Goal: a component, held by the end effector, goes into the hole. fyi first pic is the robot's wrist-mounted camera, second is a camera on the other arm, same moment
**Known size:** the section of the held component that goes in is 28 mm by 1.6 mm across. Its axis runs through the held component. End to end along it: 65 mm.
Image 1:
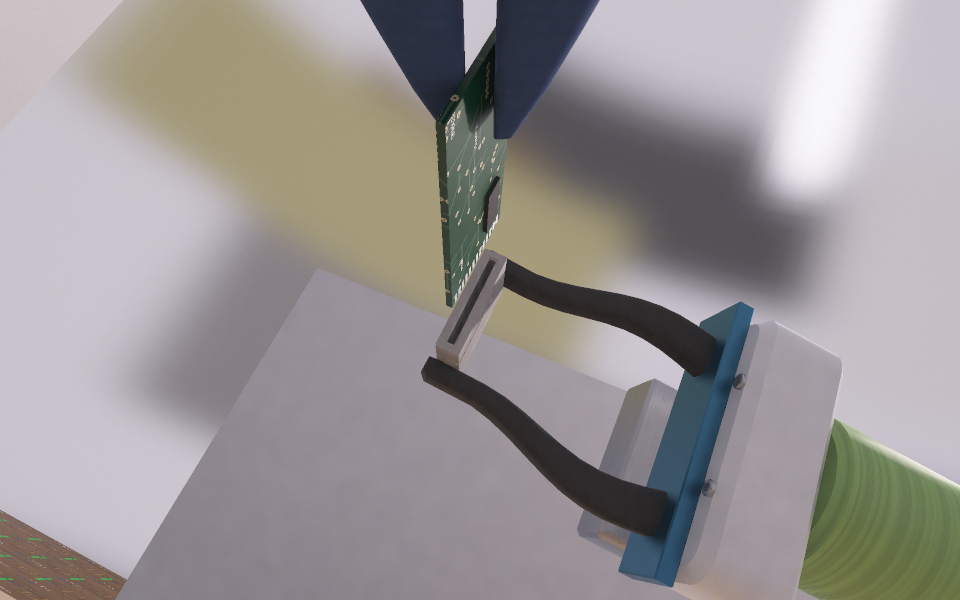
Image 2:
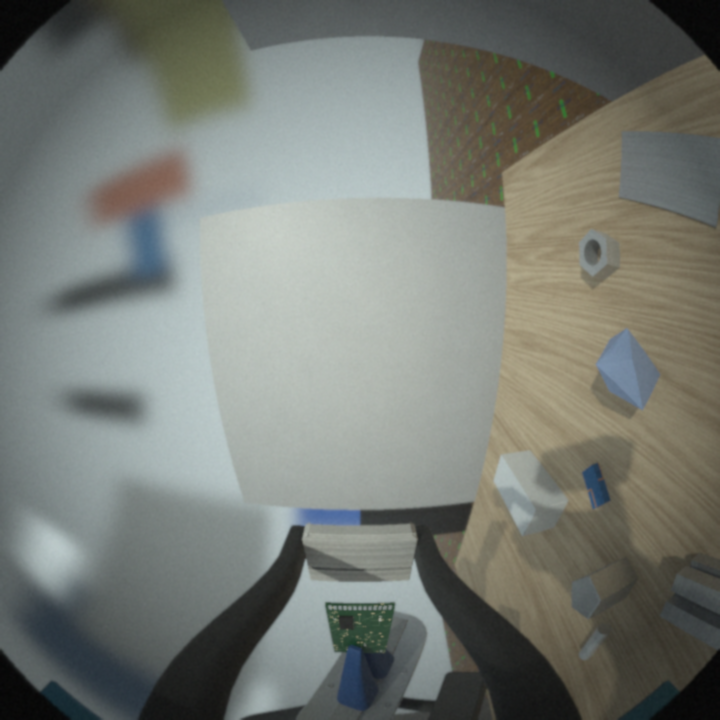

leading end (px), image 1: (473,260)
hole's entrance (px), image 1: (472,299)
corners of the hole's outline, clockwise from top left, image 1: (489,258), (496,261), (454,344), (447,341)
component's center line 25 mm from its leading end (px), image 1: (475,204)
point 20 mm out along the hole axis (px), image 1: (473,267)
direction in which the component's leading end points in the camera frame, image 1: [-0.03, 0.41, 0.91]
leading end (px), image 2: (360,604)
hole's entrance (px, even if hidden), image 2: (359,574)
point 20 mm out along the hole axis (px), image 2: (359,600)
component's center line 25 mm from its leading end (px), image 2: (360,626)
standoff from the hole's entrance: 23.8 mm
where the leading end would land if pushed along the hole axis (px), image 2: (360,574)
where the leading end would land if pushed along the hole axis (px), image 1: (472,300)
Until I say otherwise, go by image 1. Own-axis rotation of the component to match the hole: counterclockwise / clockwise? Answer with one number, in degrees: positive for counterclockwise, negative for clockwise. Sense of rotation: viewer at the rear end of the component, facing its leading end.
0
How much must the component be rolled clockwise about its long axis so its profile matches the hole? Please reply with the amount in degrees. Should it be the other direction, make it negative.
0
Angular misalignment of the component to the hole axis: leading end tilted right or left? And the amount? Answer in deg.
0°
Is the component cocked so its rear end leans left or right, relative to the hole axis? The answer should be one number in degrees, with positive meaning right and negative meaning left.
0
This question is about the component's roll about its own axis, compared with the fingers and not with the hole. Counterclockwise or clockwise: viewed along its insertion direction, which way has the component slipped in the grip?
It has slipped clockwise in the grip.
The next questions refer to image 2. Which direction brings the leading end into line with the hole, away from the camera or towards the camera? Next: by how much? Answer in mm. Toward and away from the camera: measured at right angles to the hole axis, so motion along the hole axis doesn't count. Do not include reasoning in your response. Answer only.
0.0 mm
